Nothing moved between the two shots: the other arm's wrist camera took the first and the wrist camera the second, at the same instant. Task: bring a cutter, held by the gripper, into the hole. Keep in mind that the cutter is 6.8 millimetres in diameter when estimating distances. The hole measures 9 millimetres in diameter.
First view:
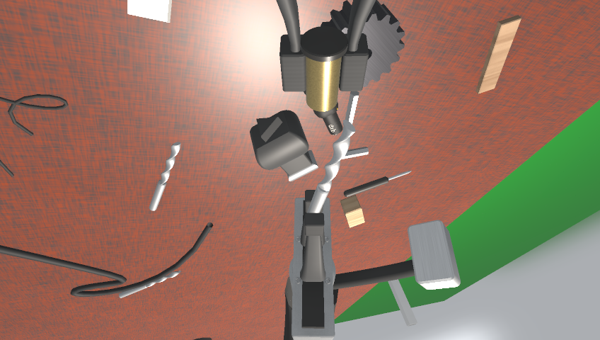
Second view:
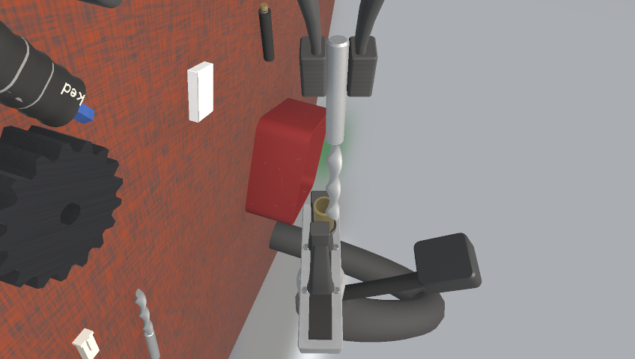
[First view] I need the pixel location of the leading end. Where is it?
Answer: (349, 125)

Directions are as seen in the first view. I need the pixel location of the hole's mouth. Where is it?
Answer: (321, 100)

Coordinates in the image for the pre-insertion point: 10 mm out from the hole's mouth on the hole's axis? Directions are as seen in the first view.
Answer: (320, 118)

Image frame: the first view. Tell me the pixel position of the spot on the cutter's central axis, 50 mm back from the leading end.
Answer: (323, 188)

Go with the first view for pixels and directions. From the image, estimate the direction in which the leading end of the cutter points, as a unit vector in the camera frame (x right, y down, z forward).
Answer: [0.14, -0.53, -0.84]

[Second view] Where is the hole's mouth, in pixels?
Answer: (324, 205)

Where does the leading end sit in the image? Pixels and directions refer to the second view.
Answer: (332, 215)

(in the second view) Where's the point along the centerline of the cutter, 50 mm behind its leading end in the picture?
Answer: (334, 138)

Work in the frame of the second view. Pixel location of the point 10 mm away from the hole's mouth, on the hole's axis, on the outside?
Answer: (324, 196)

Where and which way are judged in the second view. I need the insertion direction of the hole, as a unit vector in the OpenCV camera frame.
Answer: [0.01, 0.53, 0.85]

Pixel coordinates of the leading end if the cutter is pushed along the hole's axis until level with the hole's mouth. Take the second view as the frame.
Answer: (331, 224)

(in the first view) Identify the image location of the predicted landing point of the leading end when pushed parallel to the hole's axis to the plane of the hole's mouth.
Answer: (351, 108)

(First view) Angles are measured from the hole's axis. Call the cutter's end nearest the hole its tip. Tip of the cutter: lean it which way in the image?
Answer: Left

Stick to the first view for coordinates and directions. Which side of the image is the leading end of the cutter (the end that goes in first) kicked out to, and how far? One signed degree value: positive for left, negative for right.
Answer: -9.5°

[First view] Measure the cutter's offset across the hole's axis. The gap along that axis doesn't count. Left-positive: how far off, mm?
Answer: -11.1 mm

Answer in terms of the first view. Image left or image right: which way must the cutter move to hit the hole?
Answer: Image left

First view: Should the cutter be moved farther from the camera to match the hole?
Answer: Yes

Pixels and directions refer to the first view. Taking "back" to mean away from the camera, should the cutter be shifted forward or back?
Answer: back
